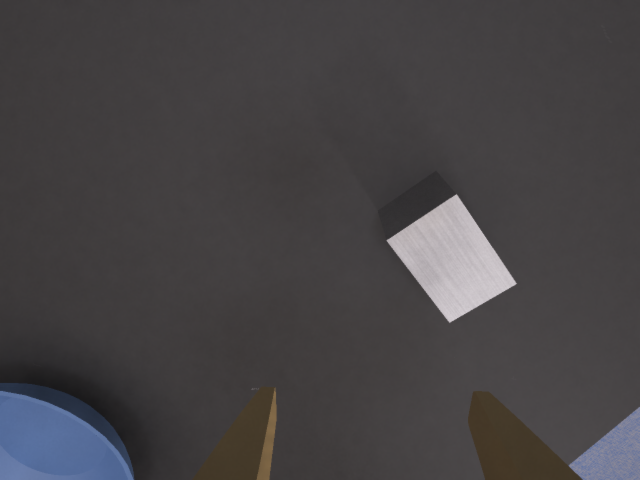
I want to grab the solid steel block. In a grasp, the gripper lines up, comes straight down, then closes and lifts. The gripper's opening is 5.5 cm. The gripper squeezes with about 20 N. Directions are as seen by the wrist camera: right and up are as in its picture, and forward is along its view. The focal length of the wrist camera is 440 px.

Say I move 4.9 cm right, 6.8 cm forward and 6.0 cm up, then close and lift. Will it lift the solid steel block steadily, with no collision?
No

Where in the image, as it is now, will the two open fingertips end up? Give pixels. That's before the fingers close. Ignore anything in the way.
(403, 206) and (530, 208)

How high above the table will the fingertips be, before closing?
2.4 cm
